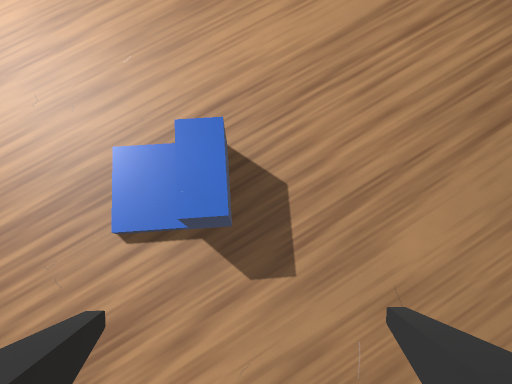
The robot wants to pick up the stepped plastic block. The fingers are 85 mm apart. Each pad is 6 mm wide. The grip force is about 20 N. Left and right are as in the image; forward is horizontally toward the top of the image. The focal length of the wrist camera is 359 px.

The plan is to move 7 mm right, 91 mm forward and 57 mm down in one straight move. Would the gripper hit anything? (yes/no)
no
